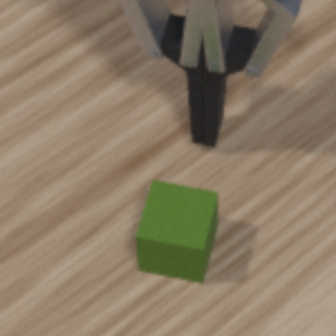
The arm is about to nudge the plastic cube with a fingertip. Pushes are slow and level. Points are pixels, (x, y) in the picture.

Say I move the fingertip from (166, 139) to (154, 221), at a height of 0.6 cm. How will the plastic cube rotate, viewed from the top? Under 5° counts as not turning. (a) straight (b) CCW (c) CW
b
